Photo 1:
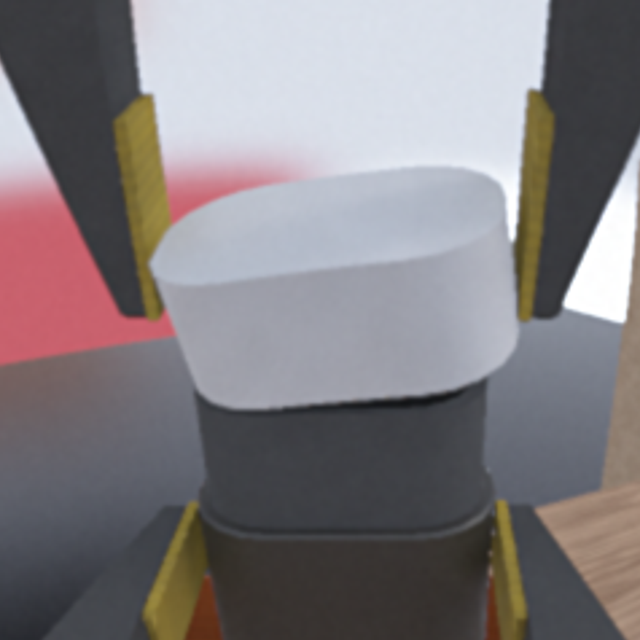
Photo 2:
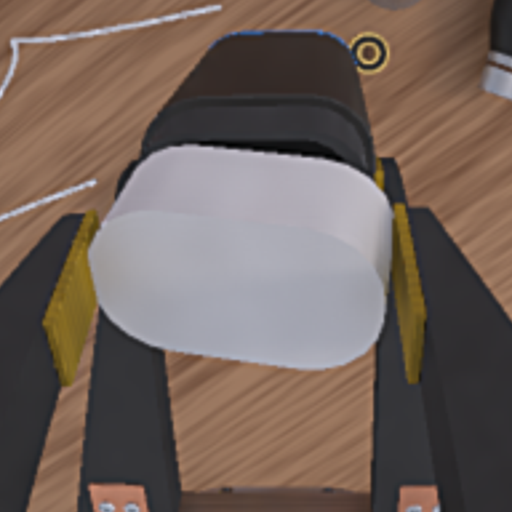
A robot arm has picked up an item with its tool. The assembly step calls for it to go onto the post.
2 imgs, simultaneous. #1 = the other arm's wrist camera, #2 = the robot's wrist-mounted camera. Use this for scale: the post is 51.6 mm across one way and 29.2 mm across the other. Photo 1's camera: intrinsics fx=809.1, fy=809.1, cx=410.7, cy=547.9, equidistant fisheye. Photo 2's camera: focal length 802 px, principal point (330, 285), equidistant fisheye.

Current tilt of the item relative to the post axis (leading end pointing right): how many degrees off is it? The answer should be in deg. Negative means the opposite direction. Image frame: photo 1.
9
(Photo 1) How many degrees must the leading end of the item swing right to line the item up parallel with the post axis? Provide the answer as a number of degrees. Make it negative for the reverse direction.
-9
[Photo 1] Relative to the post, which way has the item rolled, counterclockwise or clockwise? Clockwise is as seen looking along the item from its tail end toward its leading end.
clockwise
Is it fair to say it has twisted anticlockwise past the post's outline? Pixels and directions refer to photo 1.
No
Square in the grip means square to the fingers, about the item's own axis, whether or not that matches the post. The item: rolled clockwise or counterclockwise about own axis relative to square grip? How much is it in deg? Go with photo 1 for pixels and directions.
3° clockwise
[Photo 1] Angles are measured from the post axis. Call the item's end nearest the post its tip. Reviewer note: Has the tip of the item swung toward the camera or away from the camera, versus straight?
The tip has swung 12° away from the camera.
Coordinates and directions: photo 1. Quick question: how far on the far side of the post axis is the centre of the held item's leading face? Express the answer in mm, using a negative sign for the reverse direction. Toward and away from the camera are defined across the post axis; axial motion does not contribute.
-3
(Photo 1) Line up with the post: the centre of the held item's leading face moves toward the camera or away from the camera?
away
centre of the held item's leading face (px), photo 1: (352, 340)
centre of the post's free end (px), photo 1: (340, 376)
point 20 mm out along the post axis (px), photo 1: (335, 267)
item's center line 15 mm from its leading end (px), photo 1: (334, 264)
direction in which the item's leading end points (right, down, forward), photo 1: [0.14, 0.65, 0.75]
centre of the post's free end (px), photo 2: (248, 198)
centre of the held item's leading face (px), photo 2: (257, 221)
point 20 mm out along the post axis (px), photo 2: (239, 234)
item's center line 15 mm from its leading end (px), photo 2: (241, 266)
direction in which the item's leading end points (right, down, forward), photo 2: [0.13, -0.62, 0.77]
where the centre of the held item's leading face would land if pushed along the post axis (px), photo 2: (260, 208)
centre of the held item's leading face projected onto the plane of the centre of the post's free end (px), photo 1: (353, 381)
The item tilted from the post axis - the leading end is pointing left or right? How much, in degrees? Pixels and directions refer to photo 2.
5° right
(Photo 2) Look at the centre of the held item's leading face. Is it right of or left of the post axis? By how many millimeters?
3 mm right
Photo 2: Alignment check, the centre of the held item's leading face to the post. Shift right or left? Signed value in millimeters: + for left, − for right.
3
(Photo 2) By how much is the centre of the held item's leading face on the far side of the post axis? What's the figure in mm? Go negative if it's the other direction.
2
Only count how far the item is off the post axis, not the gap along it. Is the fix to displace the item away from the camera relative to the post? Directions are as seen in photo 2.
No
